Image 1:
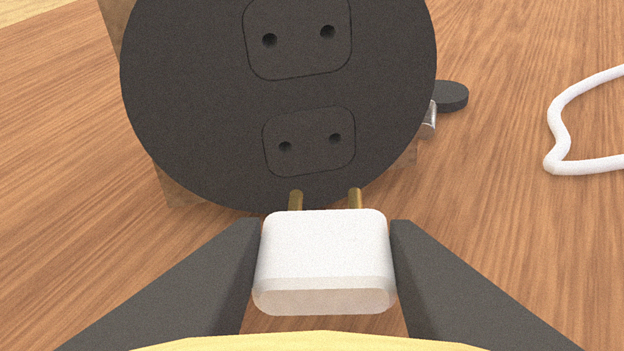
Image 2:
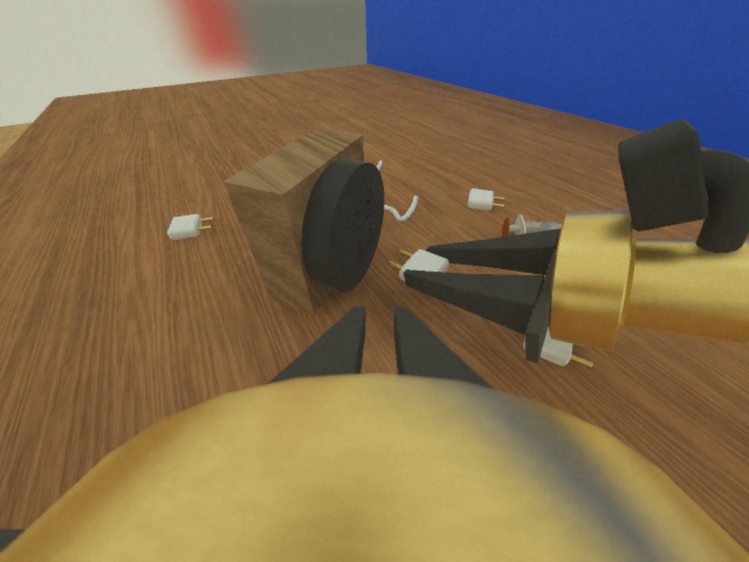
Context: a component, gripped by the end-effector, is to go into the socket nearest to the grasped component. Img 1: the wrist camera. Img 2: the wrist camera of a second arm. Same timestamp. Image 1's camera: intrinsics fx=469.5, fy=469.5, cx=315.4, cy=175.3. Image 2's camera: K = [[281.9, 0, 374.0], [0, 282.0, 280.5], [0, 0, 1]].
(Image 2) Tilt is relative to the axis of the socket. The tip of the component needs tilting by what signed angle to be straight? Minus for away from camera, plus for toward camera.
+9°
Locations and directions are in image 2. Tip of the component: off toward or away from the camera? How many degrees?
Away, 9°
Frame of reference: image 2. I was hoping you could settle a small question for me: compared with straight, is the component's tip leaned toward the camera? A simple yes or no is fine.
No
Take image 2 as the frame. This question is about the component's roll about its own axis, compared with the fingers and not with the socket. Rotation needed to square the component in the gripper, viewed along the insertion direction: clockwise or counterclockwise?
Clockwise
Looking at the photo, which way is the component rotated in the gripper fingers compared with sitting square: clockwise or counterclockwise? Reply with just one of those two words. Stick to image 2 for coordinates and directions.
counterclockwise
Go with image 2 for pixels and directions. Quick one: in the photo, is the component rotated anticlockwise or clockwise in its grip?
It's rotated anticlockwise in its grip.
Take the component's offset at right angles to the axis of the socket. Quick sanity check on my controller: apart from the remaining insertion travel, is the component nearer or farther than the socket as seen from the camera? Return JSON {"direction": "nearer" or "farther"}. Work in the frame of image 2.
{"direction": "farther"}
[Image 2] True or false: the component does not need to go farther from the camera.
True
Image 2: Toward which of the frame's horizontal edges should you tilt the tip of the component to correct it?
Toward the bottom edge
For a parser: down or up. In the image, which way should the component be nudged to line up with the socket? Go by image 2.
up
